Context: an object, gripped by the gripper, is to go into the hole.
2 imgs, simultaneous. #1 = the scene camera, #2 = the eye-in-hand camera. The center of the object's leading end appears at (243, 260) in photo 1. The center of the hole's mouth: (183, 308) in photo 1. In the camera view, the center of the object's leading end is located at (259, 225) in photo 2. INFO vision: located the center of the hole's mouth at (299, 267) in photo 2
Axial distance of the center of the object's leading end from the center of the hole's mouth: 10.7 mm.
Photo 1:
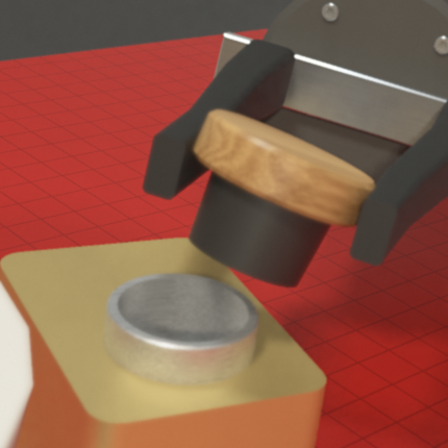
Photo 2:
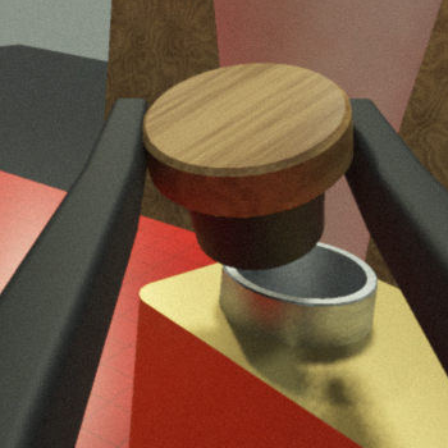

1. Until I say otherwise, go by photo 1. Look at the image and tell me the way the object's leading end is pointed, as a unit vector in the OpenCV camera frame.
[-0.41, 0.89, 0.17]
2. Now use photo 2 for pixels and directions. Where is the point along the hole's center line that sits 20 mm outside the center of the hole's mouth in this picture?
(310, 173)
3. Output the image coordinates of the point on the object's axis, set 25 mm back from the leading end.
(244, 114)
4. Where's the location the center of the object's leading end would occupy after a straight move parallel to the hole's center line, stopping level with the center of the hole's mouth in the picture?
(254, 277)
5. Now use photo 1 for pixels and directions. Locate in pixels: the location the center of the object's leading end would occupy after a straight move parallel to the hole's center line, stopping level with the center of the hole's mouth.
(237, 305)
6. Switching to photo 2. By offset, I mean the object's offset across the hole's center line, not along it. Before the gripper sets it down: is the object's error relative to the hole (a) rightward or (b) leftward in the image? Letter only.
b
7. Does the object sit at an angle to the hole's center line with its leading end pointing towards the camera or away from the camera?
away
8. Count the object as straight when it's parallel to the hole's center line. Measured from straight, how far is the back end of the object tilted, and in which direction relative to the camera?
19°, toward the camera
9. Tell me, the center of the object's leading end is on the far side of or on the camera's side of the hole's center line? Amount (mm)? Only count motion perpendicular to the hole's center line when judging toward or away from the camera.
camera's side, 7.8 mm
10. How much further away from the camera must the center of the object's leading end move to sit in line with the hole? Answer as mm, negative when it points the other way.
+7.8
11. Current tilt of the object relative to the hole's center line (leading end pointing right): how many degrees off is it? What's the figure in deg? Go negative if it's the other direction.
+10
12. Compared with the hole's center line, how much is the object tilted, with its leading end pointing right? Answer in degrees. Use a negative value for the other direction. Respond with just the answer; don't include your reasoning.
+10
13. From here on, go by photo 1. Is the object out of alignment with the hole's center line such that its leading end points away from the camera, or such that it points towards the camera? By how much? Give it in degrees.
towards, 14 degrees
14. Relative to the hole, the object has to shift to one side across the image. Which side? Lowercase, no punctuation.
left
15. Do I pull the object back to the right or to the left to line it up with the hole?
left
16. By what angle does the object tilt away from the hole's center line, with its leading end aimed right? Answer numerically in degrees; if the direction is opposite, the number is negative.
-16
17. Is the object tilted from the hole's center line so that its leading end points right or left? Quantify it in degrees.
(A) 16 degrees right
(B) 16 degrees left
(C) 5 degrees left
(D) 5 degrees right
B
